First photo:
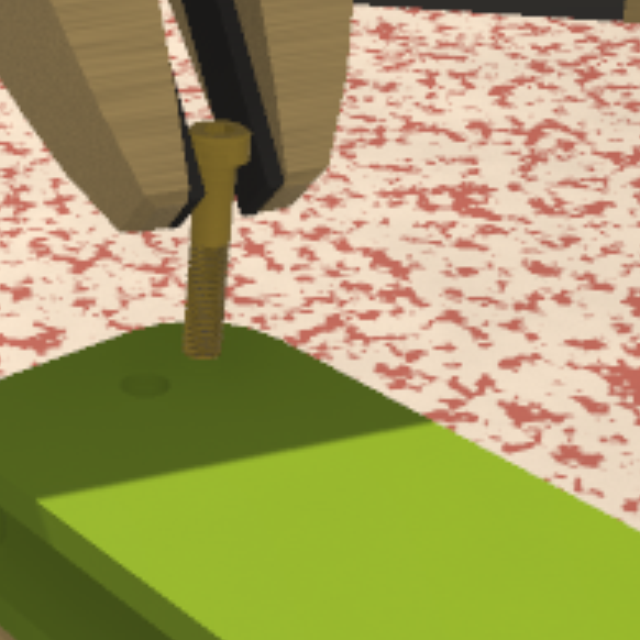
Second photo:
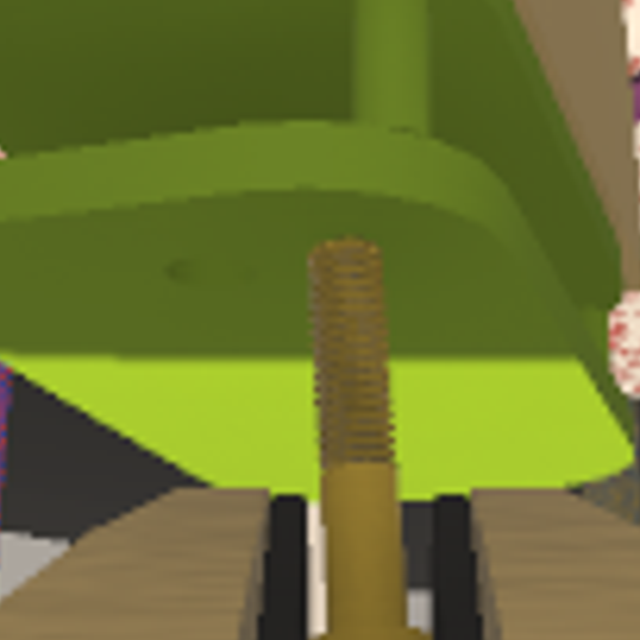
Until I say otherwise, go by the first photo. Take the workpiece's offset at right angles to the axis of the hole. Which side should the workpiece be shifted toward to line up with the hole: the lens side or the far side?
the lens side
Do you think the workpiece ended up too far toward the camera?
No
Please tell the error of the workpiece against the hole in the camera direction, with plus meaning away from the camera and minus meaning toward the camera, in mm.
+8.0 mm
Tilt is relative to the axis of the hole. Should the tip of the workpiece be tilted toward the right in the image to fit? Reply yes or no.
yes
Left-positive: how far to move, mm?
6.8 mm
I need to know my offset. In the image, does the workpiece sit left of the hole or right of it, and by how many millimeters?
Right of it, 6.8 mm
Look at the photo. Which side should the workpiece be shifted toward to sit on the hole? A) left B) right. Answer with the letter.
A
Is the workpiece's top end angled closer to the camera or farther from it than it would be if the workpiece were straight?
It's angled farther from the camera.
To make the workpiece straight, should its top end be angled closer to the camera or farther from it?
It should be angled closer to the camera.
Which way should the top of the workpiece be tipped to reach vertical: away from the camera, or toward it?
toward
